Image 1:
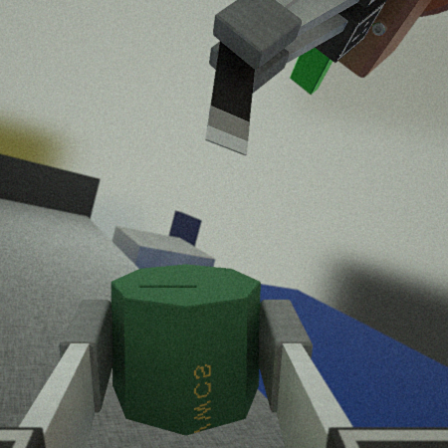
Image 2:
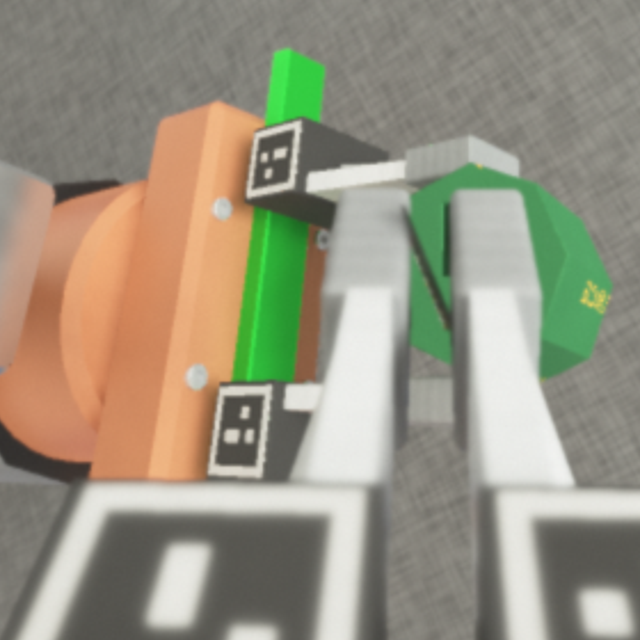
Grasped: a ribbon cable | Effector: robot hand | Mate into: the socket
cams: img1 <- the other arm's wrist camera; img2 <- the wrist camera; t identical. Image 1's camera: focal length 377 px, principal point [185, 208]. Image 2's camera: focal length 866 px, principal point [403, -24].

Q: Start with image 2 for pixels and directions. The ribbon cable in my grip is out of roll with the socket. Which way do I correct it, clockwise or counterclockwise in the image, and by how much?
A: Clockwise, by 24°.

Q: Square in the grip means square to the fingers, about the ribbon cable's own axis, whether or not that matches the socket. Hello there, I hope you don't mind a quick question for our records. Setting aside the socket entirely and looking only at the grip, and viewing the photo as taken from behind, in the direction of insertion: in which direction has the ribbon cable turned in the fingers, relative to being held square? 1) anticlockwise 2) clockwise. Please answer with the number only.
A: 1

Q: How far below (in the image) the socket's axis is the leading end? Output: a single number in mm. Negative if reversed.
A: 7.2

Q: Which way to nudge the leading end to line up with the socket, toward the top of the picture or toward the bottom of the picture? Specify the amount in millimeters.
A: 7.2 mm up

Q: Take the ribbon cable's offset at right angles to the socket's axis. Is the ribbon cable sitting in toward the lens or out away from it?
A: in

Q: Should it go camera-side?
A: No.

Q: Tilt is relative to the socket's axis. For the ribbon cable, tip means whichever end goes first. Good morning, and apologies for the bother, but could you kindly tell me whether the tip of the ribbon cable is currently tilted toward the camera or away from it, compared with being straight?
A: Away

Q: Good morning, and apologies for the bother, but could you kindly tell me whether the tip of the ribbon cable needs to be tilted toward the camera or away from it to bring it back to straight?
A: Toward
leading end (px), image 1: [226, 147]
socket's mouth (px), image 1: [167, 286]
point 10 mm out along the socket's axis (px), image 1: [167, 242]
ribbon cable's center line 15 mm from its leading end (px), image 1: [232, 99]
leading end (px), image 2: [428, 285]
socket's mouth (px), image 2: [446, 239]
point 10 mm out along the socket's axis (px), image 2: [420, 225]
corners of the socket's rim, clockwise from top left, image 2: [443, 203], [450, 203], [449, 276], [441, 276]
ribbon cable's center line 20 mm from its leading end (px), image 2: [428, 277]
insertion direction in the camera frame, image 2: [0.46, 0.46, 0.76]
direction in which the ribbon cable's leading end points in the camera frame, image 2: [0.03, 0.37, 0.93]
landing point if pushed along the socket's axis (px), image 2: [515, 323]
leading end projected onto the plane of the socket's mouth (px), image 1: [225, 272]

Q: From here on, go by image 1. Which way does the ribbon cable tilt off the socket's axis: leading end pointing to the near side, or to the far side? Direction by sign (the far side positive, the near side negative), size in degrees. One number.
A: -27

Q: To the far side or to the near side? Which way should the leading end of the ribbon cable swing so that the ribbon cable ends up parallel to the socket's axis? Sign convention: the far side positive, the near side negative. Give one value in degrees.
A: 27

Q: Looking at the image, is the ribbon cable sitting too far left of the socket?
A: No
